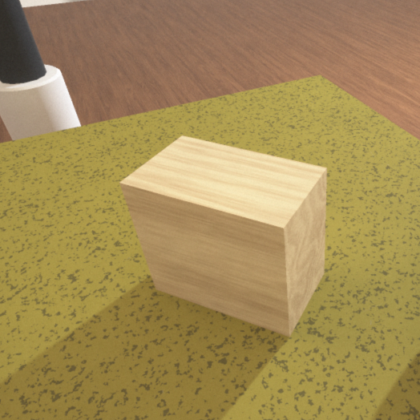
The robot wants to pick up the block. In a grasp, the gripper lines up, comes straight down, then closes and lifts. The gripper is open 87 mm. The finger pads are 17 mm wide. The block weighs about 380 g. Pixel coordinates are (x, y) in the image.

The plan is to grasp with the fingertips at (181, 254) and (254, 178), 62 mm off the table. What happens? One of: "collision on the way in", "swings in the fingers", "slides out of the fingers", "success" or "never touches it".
success
